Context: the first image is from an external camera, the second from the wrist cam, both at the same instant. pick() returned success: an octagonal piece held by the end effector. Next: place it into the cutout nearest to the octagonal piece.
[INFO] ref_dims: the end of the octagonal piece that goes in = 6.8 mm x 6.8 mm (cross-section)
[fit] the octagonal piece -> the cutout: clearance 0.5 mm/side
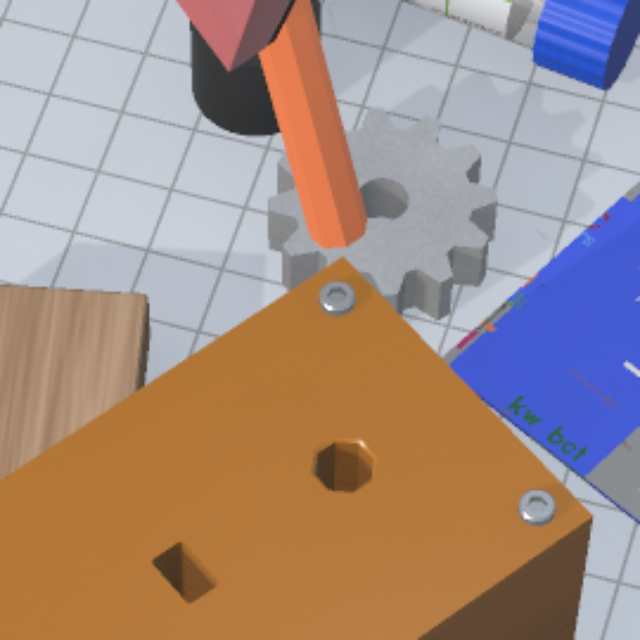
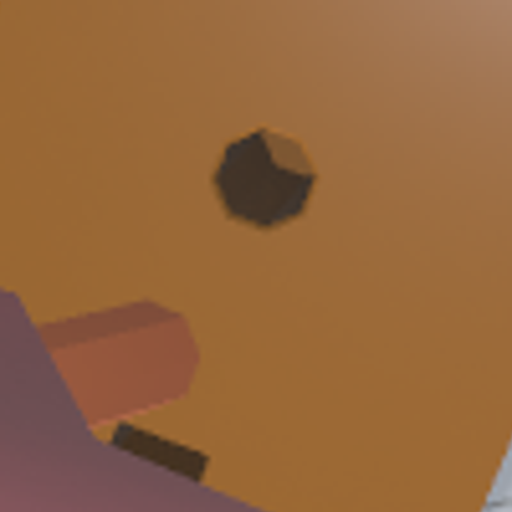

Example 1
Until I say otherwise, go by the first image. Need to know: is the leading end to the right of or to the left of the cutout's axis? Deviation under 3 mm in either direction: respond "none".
none
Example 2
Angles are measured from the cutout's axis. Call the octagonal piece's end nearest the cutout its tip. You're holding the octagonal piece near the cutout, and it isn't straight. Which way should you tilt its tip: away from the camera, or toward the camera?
away
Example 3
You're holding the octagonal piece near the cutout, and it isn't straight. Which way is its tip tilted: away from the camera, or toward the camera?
toward
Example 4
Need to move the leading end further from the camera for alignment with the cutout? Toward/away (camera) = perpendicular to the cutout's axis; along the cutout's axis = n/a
yes
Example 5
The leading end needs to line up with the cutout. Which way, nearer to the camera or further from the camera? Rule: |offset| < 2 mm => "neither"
further
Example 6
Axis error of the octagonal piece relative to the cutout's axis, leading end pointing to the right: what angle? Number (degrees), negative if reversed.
12.6
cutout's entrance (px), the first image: (344, 465)
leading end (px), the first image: (338, 228)
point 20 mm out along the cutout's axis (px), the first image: (347, 386)
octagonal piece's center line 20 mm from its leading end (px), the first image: (305, 106)
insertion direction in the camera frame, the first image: [0.01, 0.47, 0.88]
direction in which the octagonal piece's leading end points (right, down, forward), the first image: [0.22, 0.63, 0.75]
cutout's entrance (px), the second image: (264, 178)
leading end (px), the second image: (148, 355)
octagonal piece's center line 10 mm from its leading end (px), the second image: (78, 374)
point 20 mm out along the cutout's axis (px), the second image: (232, 212)
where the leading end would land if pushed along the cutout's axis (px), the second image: (264, 218)
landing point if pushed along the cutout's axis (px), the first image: (331, 483)
